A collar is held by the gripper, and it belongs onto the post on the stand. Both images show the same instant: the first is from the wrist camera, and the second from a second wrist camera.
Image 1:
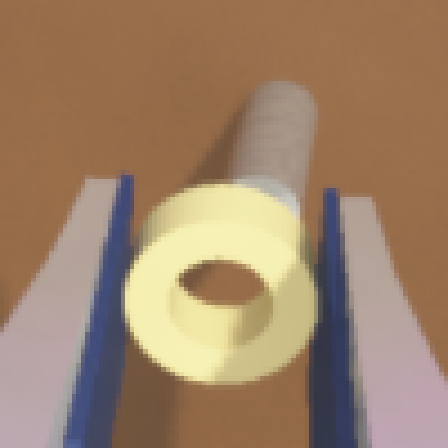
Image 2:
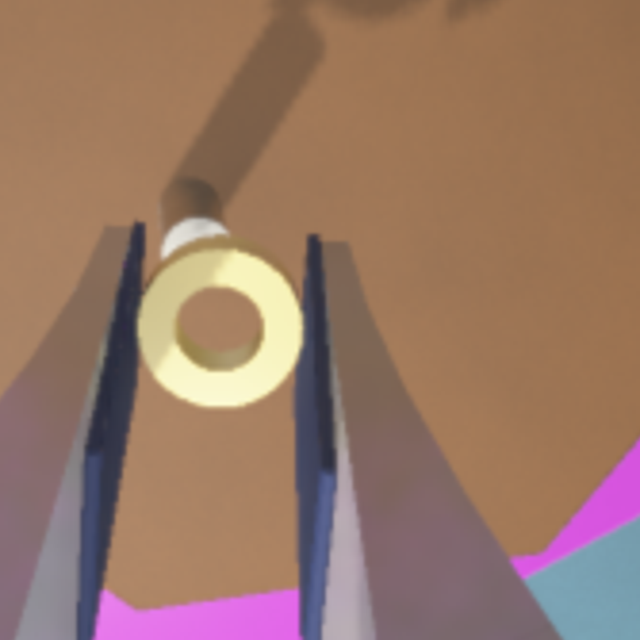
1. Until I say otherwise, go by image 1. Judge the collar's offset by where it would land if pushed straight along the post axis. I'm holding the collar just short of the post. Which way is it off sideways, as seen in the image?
Left.
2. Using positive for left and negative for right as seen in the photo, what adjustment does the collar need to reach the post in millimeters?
-2 mm
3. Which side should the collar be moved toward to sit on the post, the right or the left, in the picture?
right
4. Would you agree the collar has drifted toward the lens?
Yes
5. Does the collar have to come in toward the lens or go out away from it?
out
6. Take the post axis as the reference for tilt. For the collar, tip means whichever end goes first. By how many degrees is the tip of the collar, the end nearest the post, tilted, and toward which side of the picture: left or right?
5° to the left
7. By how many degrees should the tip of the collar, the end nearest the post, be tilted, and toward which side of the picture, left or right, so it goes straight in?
5° to the right
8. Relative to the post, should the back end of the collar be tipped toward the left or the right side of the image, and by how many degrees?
Toward the left side, 5 degrees
